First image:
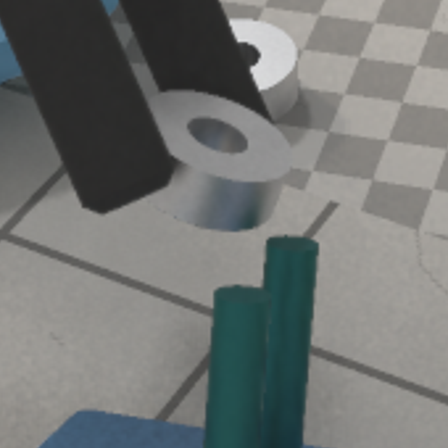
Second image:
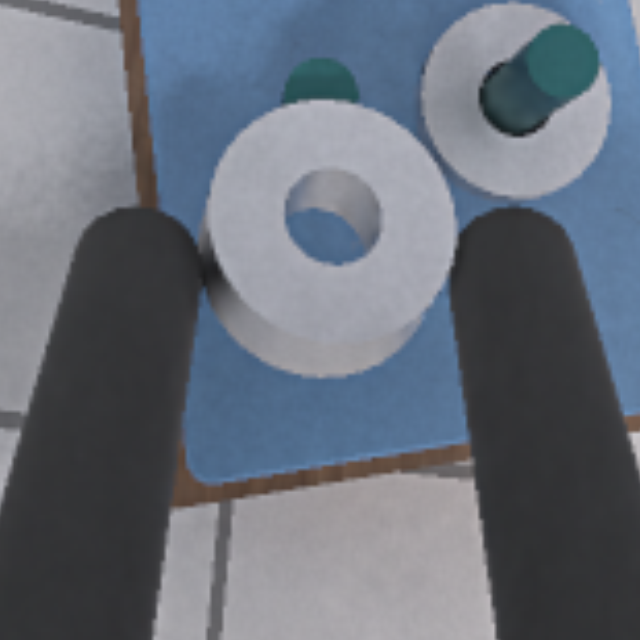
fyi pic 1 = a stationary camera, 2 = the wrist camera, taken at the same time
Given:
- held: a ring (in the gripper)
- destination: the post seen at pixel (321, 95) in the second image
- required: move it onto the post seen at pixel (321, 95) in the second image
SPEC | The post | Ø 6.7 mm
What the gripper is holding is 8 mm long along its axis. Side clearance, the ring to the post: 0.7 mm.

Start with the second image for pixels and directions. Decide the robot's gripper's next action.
Tilt the ring's back end 7° left and 20° toward the bottom of the picture, pivoting on its leading end. Shift the ring 0.6 mm right and 13.6 mm toward the top of the picture. Then slide it straight on.

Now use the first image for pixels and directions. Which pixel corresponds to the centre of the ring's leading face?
[198, 186]

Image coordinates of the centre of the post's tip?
[292, 243]

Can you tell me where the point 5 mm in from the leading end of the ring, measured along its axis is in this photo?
[210, 153]

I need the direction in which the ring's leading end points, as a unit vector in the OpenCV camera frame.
[-0.37, 0.81, 0.46]

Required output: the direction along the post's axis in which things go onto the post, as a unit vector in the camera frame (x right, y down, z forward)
[-0.09, 0.96, 0.27]

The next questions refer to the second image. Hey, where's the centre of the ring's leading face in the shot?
[317, 254]

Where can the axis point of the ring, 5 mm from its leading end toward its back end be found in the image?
[327, 230]

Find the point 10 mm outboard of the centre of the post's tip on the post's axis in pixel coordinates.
[327, 78]

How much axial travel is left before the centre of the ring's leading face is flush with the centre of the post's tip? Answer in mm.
4.8 mm

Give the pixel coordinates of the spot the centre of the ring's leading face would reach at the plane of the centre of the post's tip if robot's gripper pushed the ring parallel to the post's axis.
[314, 257]

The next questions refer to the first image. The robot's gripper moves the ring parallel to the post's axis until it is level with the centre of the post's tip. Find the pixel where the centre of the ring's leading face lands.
[195, 222]

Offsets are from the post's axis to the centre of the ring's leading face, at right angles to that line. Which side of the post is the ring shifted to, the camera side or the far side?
The far side, 5.9 mm.
